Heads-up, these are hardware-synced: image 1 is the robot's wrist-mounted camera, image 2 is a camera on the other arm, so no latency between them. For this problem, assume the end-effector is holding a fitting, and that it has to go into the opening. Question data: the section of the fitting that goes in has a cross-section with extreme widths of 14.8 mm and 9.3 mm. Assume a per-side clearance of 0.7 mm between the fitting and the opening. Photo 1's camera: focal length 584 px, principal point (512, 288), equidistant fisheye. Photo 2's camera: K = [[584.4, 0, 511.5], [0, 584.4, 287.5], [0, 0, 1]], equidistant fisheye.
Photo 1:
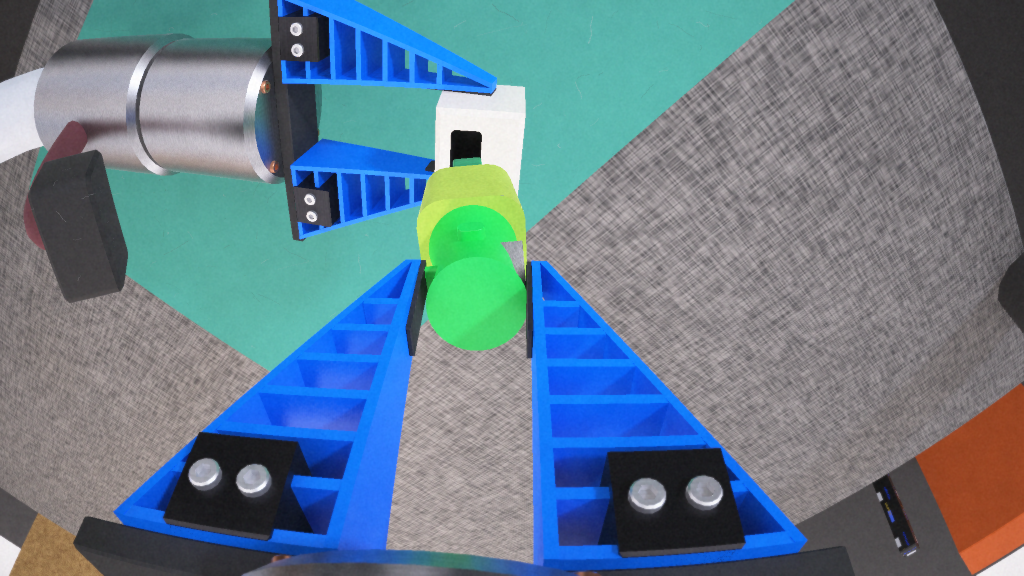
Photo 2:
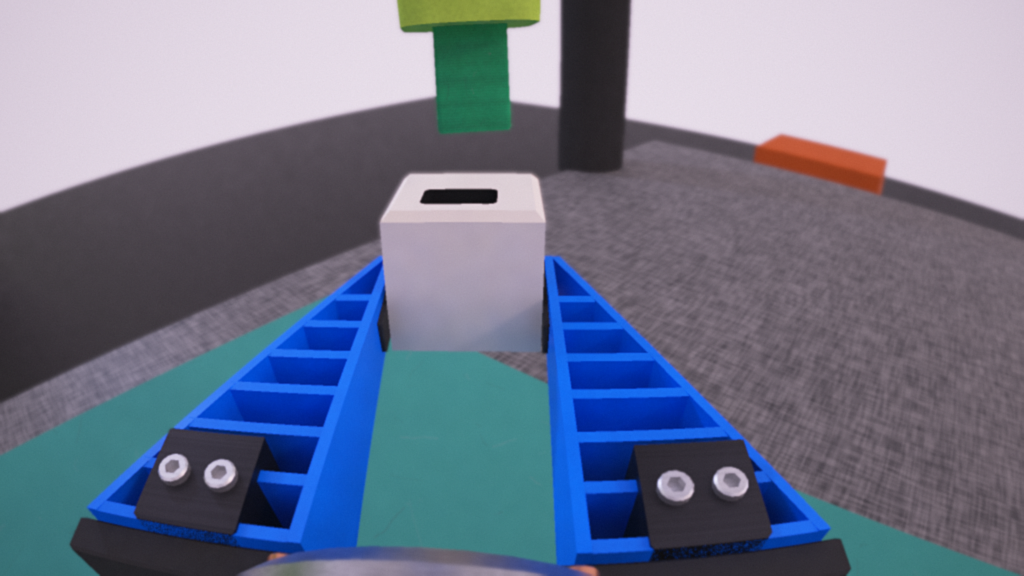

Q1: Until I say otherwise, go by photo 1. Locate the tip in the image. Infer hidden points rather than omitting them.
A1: (468, 178)
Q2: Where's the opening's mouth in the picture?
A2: (465, 152)
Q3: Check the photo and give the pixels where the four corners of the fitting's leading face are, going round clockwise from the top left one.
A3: (453, 159), (480, 157), (483, 196), (456, 198)
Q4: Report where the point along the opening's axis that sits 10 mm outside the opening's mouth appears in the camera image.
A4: (463, 164)
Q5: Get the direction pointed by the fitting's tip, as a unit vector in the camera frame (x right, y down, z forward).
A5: [-0.09, -0.57, 0.82]
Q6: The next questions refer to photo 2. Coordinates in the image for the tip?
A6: (473, 129)
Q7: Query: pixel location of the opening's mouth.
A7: (459, 196)
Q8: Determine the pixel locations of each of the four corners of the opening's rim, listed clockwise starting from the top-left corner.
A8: (425, 188), (498, 188), (497, 204), (418, 204)
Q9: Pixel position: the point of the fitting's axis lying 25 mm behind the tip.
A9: (468, 10)
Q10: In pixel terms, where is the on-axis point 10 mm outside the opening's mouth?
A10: (458, 150)
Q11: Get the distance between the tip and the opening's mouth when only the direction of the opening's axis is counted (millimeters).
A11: 13.8 mm
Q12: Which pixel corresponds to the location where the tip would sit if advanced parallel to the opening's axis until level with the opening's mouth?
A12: (474, 193)
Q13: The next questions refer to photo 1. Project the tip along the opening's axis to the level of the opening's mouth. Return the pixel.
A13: (471, 160)
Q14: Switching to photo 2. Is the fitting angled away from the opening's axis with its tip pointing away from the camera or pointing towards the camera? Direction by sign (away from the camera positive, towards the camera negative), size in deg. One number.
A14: -6
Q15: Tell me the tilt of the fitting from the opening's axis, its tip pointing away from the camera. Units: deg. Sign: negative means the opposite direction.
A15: -6
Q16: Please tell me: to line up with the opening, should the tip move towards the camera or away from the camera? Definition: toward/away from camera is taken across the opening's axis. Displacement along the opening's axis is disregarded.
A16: Towards
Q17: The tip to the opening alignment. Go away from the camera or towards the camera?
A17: Towards
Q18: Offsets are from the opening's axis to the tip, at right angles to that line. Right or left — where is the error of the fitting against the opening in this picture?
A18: Right
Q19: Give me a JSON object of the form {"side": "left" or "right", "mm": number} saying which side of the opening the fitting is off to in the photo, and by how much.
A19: {"side": "right", "mm": 3.2}
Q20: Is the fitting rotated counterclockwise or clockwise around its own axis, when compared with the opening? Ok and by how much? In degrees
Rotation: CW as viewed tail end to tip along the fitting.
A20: Counterclockwise, 7 degrees
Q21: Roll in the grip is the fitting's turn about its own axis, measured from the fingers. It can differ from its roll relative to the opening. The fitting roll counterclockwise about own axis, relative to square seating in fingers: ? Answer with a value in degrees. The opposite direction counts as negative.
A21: 3
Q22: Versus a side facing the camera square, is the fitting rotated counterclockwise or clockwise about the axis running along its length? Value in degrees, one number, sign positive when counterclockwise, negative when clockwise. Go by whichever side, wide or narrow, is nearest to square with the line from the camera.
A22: 3
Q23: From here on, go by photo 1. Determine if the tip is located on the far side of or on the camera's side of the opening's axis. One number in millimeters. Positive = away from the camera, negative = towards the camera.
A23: 2.8
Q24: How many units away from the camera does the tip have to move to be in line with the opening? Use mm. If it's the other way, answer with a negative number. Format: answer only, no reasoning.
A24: -2.8
